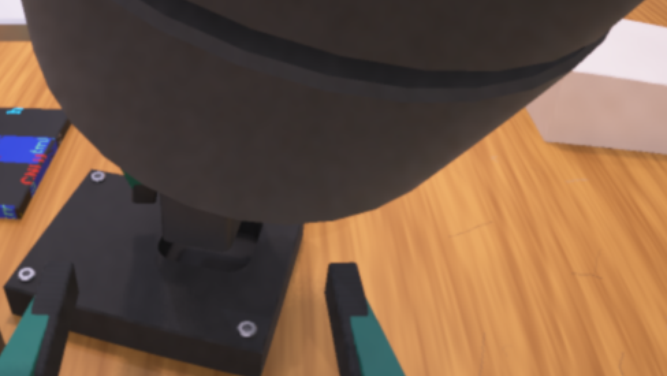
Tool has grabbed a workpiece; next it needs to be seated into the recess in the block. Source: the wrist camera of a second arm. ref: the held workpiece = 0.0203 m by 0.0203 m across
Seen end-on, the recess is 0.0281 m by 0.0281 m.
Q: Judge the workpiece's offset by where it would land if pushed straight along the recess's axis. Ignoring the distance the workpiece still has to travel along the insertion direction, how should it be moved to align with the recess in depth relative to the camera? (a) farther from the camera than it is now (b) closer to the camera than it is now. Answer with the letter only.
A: a

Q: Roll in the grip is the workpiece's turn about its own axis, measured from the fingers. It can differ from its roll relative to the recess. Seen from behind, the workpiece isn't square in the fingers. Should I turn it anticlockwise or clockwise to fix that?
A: anticlockwise

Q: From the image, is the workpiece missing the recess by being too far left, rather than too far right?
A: Yes

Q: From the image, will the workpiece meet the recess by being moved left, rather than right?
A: No
